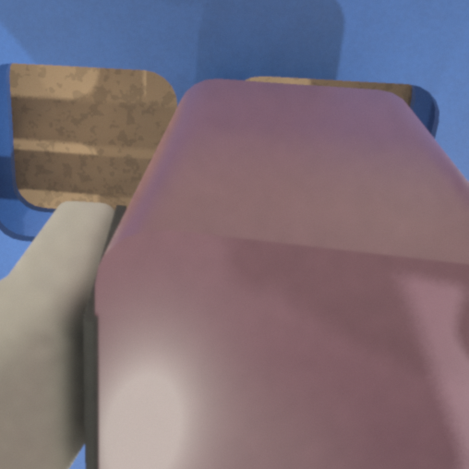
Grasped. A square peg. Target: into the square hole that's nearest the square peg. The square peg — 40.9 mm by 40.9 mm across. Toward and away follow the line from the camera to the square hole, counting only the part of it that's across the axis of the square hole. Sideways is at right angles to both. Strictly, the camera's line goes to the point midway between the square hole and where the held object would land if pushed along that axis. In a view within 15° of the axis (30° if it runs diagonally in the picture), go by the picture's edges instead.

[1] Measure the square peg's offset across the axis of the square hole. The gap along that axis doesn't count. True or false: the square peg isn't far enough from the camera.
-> True
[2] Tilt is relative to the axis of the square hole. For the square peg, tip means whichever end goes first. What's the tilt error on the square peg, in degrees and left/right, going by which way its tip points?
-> 4° right
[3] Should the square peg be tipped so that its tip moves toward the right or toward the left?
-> Its tip should move toward the left.
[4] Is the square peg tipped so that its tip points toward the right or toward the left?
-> Its tip points toward the right.
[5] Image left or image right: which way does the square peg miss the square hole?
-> Image left
